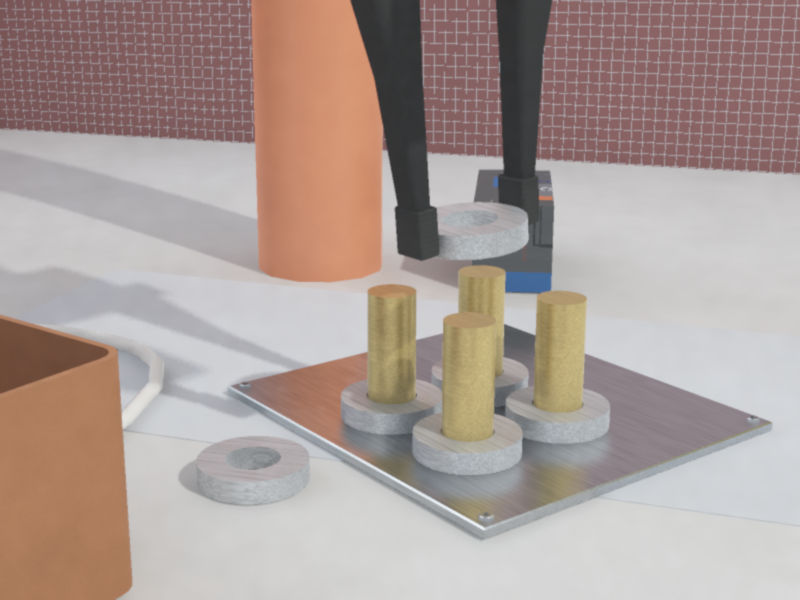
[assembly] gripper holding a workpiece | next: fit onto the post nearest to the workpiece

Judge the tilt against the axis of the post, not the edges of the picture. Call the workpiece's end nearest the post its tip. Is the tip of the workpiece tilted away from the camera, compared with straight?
Yes

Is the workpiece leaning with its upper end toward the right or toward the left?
Its upper end is leaning toward the left.

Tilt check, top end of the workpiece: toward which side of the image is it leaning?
Left
